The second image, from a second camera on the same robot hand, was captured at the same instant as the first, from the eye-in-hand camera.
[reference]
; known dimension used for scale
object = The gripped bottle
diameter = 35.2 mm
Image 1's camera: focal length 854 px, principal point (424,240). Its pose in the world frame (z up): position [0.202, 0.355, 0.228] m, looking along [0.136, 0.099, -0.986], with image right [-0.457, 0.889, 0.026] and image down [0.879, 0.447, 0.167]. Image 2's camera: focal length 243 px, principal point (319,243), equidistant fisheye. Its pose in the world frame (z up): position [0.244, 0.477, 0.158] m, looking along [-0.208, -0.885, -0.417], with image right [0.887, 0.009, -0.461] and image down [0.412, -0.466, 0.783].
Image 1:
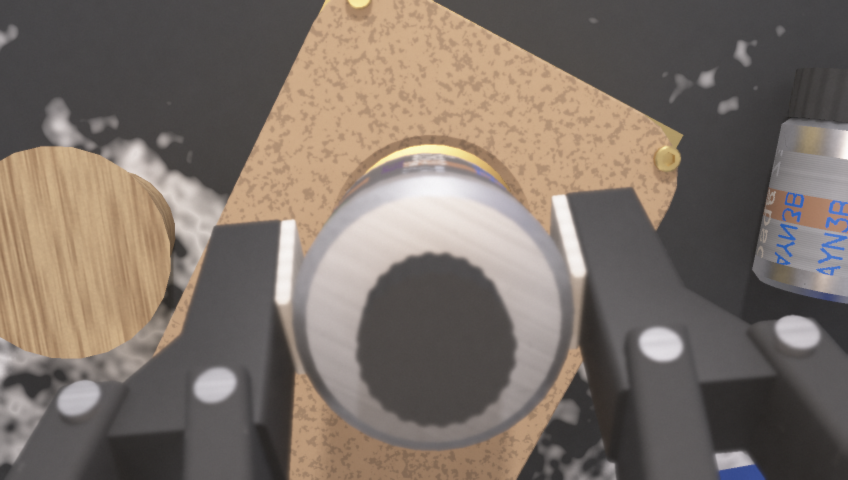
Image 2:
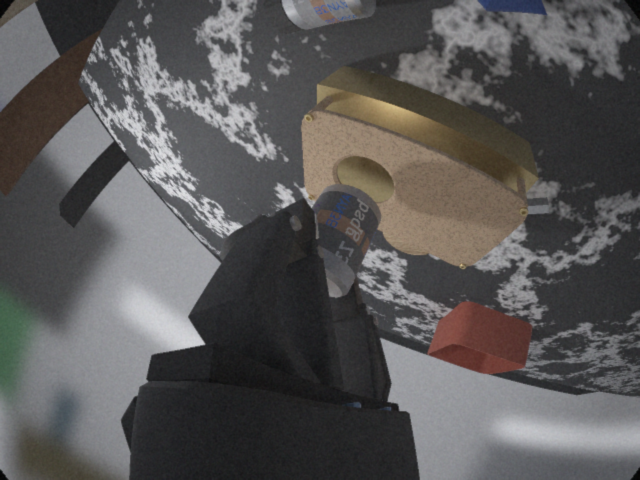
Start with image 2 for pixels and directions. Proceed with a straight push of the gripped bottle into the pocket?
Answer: No. Move the gripped bottle 1.4 mm toward the viewer. Then slide it straight in.
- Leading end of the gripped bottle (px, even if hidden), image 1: (427,251)
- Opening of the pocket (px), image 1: (431,237)
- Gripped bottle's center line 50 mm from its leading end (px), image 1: (434,328)
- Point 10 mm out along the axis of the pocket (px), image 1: (433,246)
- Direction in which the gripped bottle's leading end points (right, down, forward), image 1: [-0.01, -0.17, 0.99]
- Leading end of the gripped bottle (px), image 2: (351,205)
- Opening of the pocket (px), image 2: (363,183)
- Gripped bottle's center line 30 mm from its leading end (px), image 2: (327,250)
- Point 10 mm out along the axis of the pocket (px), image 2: (357,194)
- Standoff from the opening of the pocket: 17.5 mm
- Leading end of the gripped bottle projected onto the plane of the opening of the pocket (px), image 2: (363,184)
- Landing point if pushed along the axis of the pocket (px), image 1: (424,235)
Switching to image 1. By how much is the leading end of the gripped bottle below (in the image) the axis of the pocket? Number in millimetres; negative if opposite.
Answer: -0.5
